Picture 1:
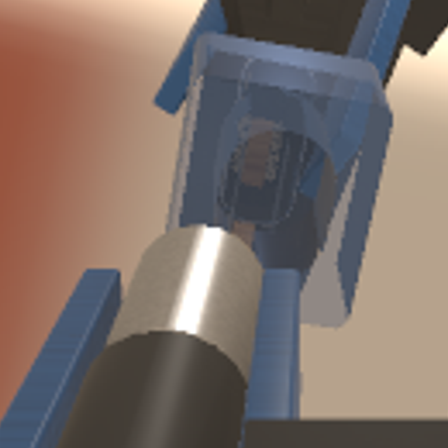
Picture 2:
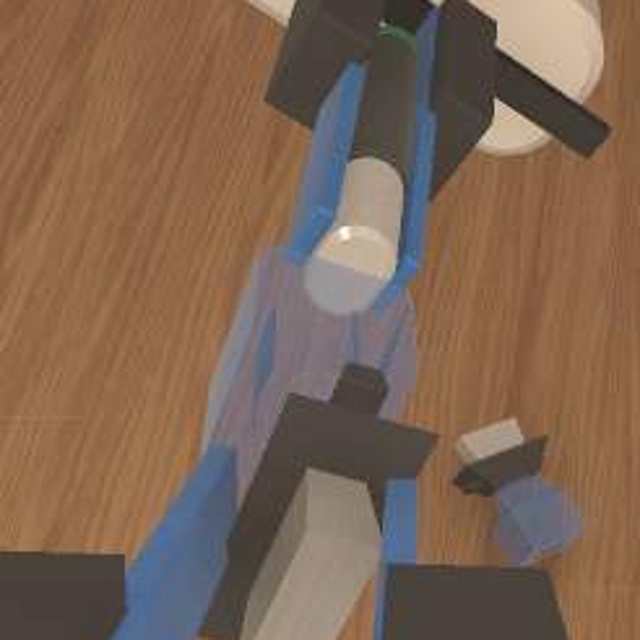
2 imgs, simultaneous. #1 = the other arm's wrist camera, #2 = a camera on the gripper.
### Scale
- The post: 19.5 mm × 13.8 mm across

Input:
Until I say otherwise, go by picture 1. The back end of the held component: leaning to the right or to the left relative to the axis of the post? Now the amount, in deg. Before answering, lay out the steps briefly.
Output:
Leading end at [274, 207]
50 mm back along its center line: [262, 92]
If it were straight, that would be at [293, 106]
The difference has a component of 32.4 px to the left
At about 6.56 px/mm, that's 32.4 / 6.56 = 4.9 mm
Its back end leans asin(4.9 / 50) = 6° that way, so its leading end points to the right
Answer: 6° left

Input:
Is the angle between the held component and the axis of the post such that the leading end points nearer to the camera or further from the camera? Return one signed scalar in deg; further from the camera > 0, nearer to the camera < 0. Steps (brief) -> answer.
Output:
Leading end at [274, 207]
50 mm back along its center line: [262, 92]
If it were straight, that would be at [293, 106]
The difference has a component of 6.5 px nearer to the camera
At about 6.4 px/mm, that's 6.5 / 6.4 = 1.0 mm
Its back end leans asin(1.0 / 50) = 1° that way, so its leading end points further from the camera
Answer: +1

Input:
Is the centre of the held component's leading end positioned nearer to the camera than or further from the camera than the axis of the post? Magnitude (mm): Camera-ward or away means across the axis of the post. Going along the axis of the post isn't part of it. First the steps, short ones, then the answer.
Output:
Picture 1: leading end at [274, 207], post at [202, 308]
Picture 2: leading end at [307, 342], post at [349, 276]
Let g be the gap along the axis, d the offset away from picture 1's camera, and s the offset to the right in picture 1
s ≈ 5.5 mm
In picture 1 it looks 14.3 mm out along the axis: 0.39 g - 0.92 d + 0.04 s = 14.3
In picture 2 it looks 11.3 mm out along the axis: 0.51 g + 0.85 d - 0.16 s = 11.3
Solving: g = 28.9 mm, d = -3.0 mm
Answer: 3.0 mm nearer

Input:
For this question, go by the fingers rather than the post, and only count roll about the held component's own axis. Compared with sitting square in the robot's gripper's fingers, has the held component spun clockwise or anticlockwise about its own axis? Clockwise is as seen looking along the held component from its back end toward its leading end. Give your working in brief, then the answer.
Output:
Across its leading end, its midline runs from [176, 192] to [370, 223]
Square in the fingers, that would run from [188, 159] to [357, 254]
So it's rolled about 21° clockwise
Answer: Clockwise

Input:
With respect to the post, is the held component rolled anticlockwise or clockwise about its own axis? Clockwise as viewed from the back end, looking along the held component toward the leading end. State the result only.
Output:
Anticlockwise

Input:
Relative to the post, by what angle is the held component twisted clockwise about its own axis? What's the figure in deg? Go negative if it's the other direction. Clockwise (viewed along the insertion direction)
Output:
-11
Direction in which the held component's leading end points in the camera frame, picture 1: [0.08, 0.43, -0.90]
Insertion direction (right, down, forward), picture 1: [-0.01, 0.39, -0.92]
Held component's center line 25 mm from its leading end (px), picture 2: [306, 441]
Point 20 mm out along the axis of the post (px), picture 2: [339, 337]
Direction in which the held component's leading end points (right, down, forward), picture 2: [-0.06, -0.67, 0.74]
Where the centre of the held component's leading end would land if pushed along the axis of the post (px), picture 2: [325, 251]
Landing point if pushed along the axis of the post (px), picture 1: [259, 293]
